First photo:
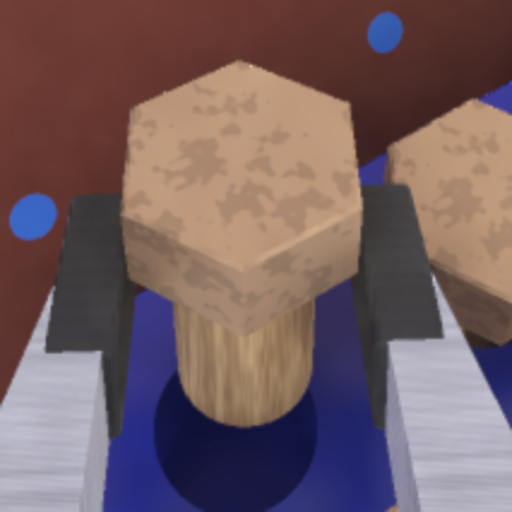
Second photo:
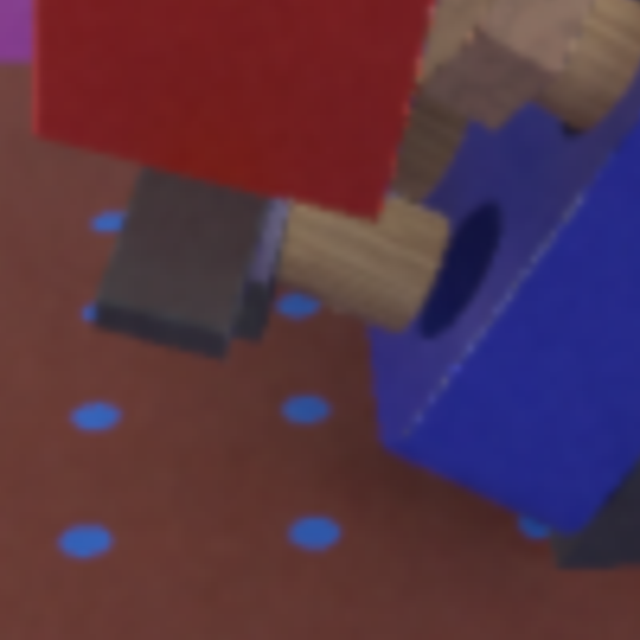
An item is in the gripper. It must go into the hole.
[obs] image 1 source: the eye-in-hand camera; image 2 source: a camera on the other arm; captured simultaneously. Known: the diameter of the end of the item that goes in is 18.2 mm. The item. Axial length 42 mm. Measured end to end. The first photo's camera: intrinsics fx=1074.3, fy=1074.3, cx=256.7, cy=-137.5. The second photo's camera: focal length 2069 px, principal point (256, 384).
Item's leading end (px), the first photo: (245, 359)
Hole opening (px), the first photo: (235, 424)
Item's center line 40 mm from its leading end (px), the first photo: (241, 163)
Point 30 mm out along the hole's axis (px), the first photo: (231, 323)
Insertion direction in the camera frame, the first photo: [0.00, 0.74, 0.68]
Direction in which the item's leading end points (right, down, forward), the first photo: [0.01, 0.82, 0.57]
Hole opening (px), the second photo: (459, 270)
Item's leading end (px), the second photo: (419, 275)
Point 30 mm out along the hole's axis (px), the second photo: (276, 174)
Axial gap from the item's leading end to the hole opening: 2.6 mm
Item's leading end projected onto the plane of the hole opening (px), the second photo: (434, 283)
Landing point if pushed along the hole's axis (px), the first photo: (245, 367)

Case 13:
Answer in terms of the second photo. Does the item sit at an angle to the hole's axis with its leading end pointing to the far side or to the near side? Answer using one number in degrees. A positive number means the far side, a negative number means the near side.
-6

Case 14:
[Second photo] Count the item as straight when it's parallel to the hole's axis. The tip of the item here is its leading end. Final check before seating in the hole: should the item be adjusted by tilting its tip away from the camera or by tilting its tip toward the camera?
It should be adjusted by tilting its tip 6° away from the camera.

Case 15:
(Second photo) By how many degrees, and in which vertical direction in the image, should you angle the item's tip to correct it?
5° down

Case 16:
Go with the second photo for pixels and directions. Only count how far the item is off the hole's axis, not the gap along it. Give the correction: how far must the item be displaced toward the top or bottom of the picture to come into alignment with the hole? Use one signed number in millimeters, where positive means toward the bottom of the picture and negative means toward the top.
-3.4 mm

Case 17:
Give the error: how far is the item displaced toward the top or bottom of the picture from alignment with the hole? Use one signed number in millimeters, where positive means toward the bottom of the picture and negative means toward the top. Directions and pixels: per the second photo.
+3.4 mm

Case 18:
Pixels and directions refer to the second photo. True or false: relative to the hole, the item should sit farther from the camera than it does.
False
